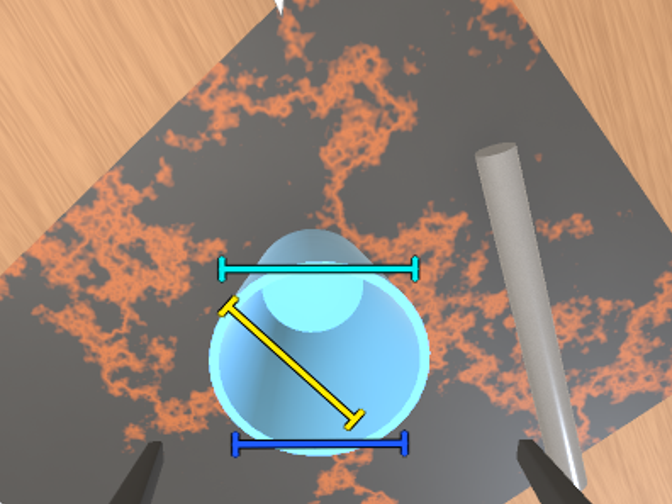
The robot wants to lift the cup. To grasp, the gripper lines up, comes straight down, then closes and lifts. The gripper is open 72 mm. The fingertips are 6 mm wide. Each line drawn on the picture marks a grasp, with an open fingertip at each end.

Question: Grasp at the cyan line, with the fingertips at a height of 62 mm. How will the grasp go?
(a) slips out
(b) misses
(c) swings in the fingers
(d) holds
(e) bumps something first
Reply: a
